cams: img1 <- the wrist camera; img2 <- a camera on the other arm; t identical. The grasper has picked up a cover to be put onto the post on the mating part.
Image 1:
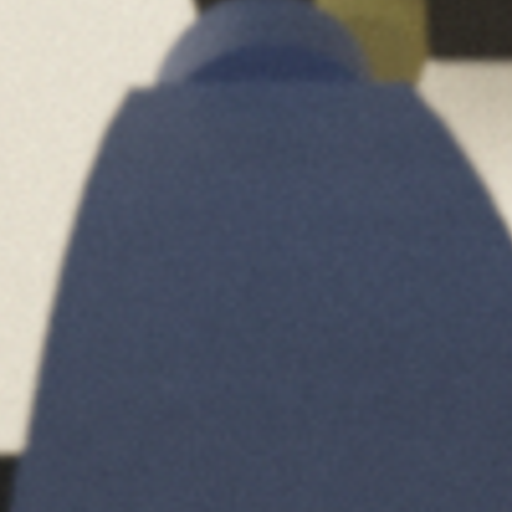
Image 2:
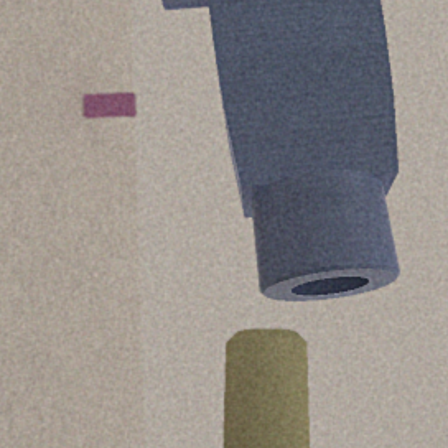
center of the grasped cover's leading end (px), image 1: (263, 108)
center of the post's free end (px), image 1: (368, 59)
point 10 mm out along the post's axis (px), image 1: (365, 127)
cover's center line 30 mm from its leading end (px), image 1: (293, 414)
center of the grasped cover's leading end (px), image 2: (330, 286)
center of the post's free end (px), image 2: (266, 332)
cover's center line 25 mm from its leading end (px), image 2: (293, 38)
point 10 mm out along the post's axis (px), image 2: (266, 211)
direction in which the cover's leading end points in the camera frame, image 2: [0.11, 0.90, -0.42]
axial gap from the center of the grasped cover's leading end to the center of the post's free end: 3.9 mm
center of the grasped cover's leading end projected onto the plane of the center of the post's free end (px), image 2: (332, 335)
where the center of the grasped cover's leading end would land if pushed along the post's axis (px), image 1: (268, 82)
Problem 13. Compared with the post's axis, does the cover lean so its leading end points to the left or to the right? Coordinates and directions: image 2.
right
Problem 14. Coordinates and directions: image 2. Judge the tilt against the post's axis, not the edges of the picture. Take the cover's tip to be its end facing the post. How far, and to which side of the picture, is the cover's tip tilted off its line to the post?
6° to the right
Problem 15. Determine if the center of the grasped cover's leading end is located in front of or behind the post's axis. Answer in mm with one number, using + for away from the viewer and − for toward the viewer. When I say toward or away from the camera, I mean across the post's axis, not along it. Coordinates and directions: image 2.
1.7
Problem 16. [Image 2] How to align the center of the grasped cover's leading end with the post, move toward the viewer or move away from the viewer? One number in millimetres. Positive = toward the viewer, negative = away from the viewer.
1.7
